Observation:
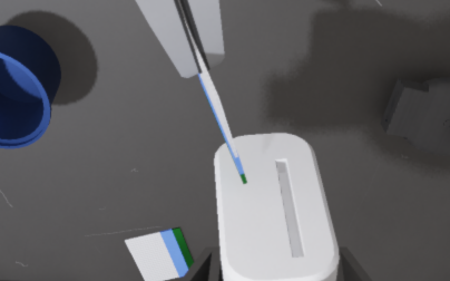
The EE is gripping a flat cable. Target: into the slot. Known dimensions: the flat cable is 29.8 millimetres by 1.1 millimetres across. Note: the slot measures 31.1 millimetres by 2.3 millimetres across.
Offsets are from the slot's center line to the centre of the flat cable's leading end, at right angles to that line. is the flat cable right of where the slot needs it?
no

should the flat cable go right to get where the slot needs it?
yes

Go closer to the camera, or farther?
Closer.

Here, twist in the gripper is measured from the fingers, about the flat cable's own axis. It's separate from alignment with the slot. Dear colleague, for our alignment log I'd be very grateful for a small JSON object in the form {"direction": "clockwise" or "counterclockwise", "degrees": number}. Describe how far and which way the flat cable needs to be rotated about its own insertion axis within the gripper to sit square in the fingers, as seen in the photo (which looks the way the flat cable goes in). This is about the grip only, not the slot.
{"direction": "counterclockwise", "degrees": 4}

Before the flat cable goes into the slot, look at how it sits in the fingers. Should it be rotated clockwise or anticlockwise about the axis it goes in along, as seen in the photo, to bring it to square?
It should be rotated anticlockwise.

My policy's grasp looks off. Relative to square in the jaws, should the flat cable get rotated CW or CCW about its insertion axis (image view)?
CCW

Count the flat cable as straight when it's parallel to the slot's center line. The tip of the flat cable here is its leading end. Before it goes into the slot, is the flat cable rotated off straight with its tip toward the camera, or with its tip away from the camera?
It's rotated with its tip away from the camera.

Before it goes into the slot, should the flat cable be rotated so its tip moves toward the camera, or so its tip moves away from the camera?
It should be rotated so its tip moves toward the camera.

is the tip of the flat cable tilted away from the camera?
yes

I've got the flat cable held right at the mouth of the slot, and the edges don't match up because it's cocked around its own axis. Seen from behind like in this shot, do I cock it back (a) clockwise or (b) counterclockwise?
a

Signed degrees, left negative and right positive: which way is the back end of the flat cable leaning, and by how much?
-9°

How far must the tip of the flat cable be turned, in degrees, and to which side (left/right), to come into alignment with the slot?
9 degrees, left

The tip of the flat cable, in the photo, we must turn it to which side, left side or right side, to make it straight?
left
